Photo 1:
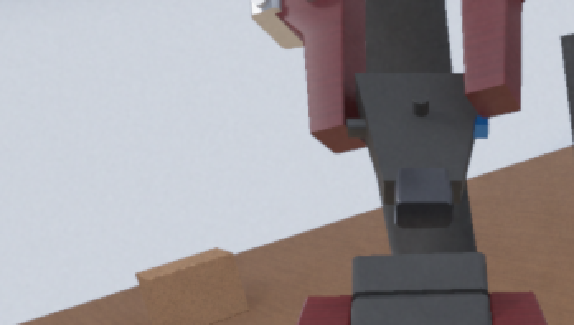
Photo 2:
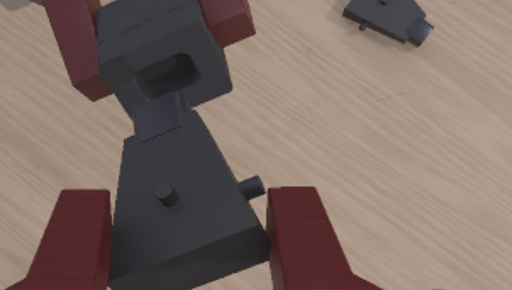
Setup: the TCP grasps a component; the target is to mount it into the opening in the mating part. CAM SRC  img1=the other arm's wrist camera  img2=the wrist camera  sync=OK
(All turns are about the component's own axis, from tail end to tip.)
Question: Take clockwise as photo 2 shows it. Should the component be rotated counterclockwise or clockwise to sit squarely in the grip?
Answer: clockwise

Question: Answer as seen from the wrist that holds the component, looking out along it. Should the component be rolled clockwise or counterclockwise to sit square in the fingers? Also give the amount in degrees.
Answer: 23° clockwise

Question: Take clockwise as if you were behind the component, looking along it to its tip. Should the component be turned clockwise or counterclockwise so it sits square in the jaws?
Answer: clockwise

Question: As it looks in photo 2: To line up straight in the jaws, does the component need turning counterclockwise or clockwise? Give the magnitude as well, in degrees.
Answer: 23° clockwise
